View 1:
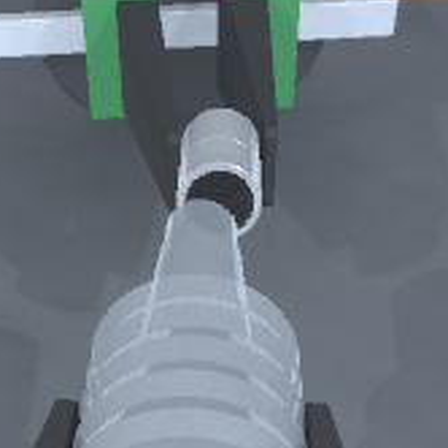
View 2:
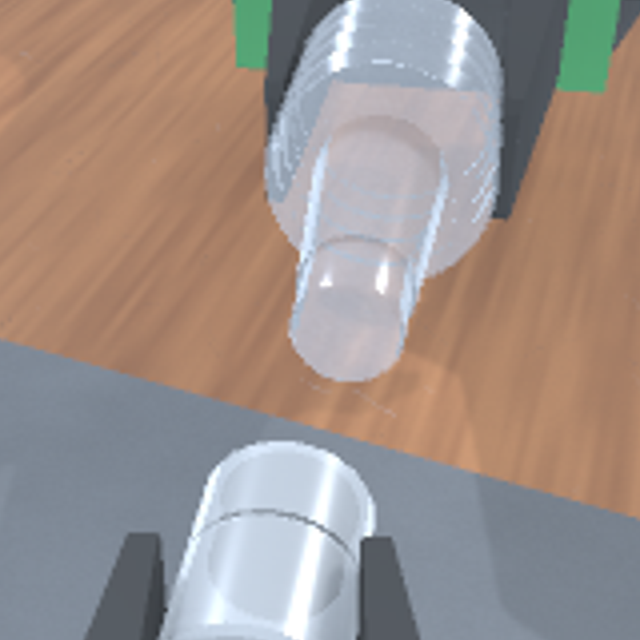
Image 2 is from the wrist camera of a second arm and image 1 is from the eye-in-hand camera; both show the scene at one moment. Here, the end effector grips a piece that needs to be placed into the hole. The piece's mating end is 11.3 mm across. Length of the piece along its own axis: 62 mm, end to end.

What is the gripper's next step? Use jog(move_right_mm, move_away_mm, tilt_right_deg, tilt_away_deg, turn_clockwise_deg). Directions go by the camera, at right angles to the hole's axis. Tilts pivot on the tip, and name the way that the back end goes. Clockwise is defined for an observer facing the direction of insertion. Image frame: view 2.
jog(-1.6, 6.4, 0, 0, 0)

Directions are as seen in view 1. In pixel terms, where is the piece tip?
(201, 230)

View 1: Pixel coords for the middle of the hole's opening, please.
(219, 204)

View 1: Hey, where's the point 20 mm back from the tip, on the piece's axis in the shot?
(197, 301)

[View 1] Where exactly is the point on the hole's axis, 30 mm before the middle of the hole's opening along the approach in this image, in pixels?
(217, 298)

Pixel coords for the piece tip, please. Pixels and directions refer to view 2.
(346, 335)

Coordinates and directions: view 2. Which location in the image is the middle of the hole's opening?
(289, 508)

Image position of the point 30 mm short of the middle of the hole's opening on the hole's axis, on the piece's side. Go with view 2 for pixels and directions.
(330, 334)

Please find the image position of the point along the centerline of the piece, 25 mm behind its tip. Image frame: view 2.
(372, 218)

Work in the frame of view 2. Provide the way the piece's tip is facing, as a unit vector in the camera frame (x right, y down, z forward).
[-0.13, 0.68, -0.72]

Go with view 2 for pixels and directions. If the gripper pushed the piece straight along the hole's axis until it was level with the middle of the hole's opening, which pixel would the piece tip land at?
(320, 457)

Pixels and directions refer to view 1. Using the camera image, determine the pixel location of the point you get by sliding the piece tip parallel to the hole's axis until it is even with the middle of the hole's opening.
(204, 172)

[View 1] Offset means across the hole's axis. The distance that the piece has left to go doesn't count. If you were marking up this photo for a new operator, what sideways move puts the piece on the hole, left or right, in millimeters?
Right, 2.8 mm

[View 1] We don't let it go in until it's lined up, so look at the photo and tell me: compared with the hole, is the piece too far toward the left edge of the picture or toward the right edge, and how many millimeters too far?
Toward the left edge, 2.8 mm
